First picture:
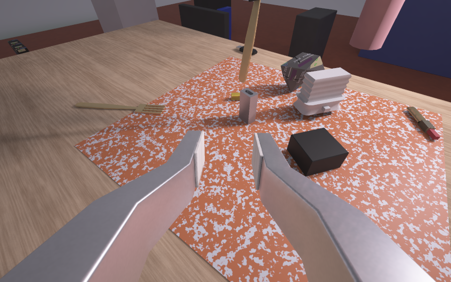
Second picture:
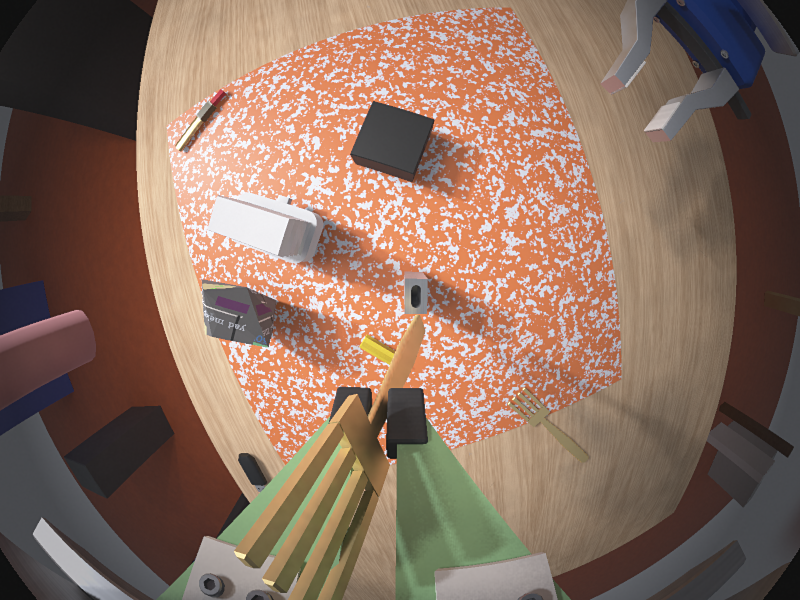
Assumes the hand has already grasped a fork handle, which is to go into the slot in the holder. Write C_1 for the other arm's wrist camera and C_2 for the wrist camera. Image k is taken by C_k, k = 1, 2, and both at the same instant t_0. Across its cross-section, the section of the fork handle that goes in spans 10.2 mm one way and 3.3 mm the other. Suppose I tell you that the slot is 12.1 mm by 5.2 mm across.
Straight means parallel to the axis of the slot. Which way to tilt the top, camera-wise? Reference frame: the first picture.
Toward the camera.

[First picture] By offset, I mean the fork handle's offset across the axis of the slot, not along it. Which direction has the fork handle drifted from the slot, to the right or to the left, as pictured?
It has drifted to the left.

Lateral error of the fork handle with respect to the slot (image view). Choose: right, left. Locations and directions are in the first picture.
Left

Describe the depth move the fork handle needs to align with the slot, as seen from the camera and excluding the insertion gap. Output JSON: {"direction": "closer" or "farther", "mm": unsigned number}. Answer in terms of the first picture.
{"direction": "closer", "mm": 7.2}

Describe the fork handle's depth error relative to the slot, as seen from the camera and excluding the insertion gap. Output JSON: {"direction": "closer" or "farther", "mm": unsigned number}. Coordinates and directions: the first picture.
{"direction": "farther", "mm": 7.2}

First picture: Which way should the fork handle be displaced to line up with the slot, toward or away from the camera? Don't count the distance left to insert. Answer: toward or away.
toward

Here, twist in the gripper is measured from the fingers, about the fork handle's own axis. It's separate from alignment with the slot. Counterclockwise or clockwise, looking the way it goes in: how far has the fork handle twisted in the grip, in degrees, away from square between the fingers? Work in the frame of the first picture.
counterclockwise, 20 degrees

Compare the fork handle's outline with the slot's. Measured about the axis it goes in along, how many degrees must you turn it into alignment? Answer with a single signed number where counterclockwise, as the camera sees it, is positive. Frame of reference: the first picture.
-20 degrees

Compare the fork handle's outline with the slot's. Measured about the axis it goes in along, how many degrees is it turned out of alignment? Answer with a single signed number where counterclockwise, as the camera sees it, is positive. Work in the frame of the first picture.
+20 degrees

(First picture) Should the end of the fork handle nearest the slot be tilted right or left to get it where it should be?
right

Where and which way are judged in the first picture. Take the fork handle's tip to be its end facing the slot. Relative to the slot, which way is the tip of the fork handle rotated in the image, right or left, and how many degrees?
Left, 8 degrees

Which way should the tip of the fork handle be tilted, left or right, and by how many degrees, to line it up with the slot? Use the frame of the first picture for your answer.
Right, 8 degrees
